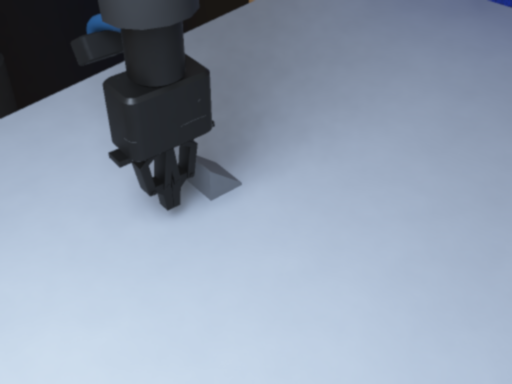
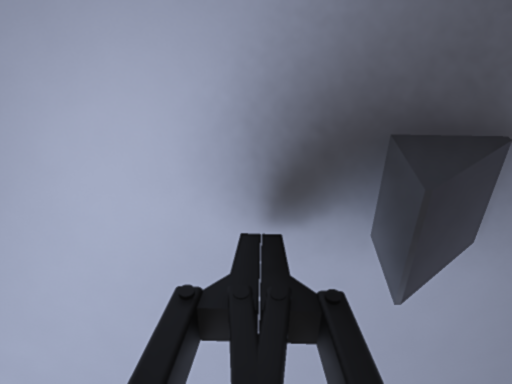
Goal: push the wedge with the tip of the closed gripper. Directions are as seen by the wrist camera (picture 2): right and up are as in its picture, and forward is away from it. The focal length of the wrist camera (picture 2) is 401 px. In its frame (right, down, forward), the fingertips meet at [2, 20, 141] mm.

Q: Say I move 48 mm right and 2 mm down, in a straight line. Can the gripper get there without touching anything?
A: No.

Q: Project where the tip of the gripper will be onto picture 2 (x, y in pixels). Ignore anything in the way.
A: [397, 254]

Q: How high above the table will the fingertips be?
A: 16 mm
